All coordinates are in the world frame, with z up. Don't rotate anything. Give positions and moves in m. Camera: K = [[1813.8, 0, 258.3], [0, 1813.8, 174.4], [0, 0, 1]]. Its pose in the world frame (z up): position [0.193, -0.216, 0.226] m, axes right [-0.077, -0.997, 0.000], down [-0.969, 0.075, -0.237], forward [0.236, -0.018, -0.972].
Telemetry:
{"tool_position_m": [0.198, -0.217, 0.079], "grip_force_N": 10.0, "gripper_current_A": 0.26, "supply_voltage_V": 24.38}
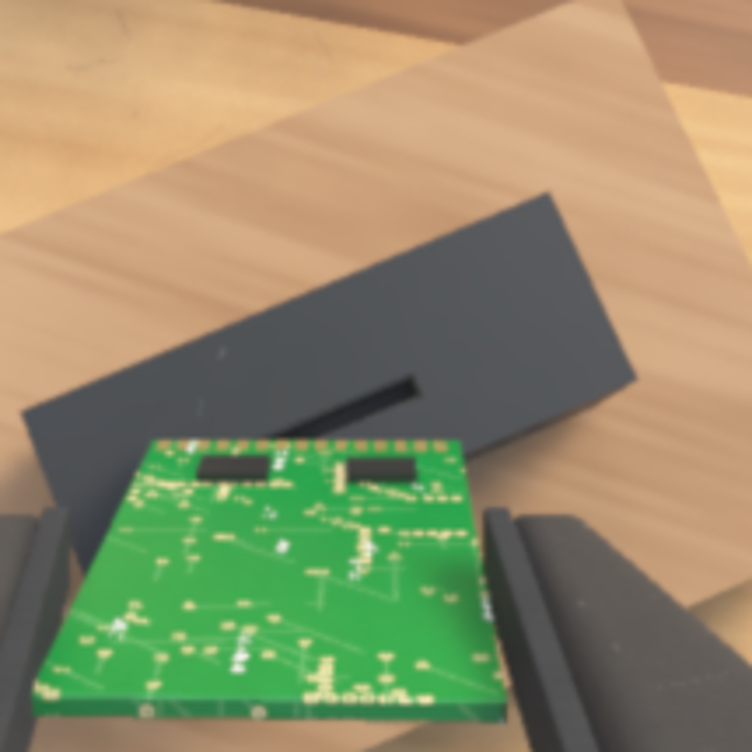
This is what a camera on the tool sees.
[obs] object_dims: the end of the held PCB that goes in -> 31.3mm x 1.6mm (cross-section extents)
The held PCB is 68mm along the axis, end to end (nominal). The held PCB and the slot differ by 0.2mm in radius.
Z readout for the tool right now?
0.079

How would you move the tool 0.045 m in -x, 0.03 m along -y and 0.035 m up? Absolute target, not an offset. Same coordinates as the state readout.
[0.153, -0.247, 0.114]

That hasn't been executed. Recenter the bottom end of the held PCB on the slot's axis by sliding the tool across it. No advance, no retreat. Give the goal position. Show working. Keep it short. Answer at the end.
Now at [0.198, -0.217, 0.079]
Move by [0.001, 0.003, 0.000]
x: 0.198 + 0.001 = 0.199
y: -0.217 + 0.003 = -0.214
z: 0.079 + 0.000 = 0.079
Answer: [0.199, -0.214, 0.079]
